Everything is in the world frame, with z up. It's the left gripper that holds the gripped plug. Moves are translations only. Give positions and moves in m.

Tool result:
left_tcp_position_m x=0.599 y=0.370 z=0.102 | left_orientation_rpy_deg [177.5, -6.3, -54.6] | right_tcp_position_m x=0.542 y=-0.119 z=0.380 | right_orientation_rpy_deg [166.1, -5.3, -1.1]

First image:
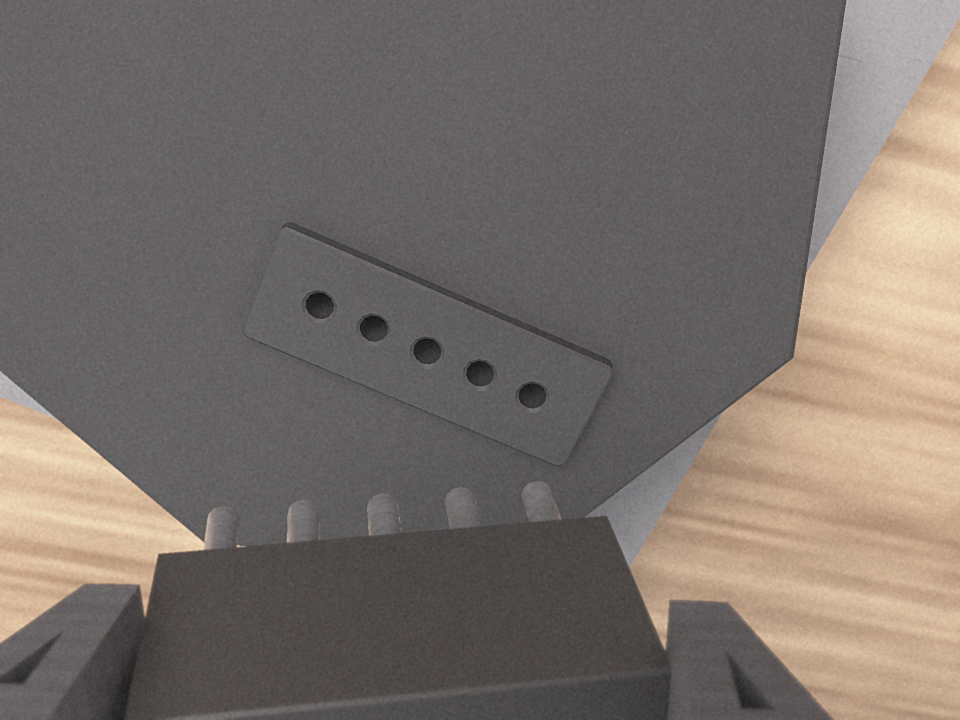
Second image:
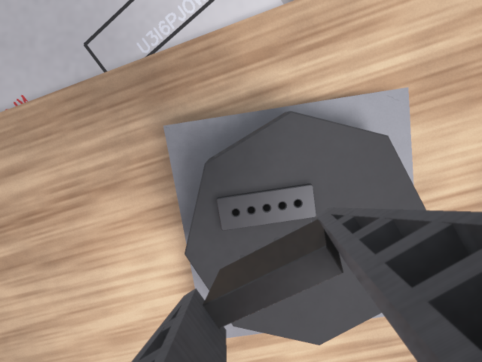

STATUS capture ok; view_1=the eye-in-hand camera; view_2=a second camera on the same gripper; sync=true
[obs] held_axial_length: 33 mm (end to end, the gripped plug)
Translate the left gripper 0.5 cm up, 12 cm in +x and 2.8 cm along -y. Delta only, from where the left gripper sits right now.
x=0.120 y=-0.028 z=0.005
